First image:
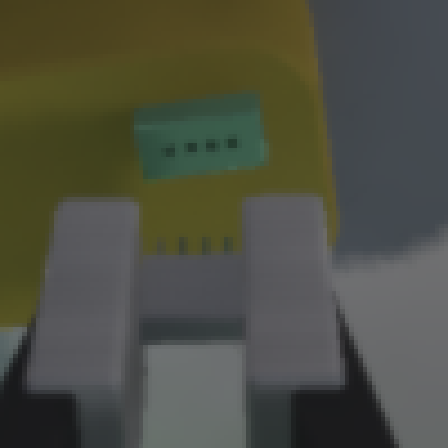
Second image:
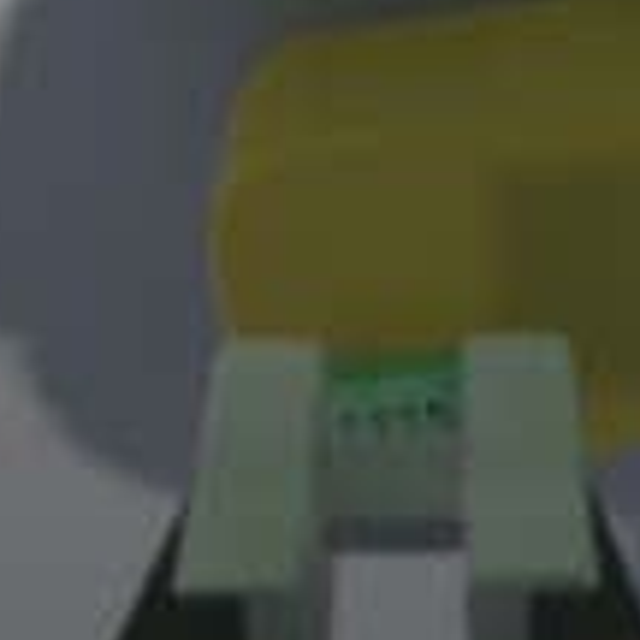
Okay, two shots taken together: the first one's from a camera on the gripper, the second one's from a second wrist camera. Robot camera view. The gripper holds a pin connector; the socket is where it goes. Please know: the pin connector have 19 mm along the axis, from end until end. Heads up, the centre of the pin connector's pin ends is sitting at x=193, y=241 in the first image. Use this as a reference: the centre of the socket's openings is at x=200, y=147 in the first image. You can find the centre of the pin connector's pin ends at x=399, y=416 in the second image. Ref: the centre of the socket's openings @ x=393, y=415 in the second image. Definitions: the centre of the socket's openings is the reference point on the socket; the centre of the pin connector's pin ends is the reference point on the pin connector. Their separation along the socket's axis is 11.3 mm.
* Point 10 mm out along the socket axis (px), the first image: x=200, y=186
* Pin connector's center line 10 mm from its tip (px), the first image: x=192, y=285
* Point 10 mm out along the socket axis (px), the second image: x=391, y=471
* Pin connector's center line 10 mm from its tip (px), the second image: x=397, y=476
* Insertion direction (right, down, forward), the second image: [0.00, -0.49, 0.87]
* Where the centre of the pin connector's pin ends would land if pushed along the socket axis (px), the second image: x=401, y=355
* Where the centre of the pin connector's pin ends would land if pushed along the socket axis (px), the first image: x=194, y=195
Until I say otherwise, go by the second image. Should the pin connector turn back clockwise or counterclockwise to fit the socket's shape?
counterclockwise
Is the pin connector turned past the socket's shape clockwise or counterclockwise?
clockwise
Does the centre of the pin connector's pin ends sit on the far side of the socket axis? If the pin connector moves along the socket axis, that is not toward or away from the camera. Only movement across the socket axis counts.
No
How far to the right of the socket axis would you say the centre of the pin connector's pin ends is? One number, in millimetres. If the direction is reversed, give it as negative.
0.5
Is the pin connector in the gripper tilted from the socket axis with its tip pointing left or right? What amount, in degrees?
0 deg
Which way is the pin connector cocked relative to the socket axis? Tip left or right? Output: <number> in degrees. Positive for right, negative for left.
0
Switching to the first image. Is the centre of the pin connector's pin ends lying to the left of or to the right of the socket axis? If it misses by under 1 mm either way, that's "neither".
neither
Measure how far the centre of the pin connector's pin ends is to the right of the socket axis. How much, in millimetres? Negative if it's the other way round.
-0.6
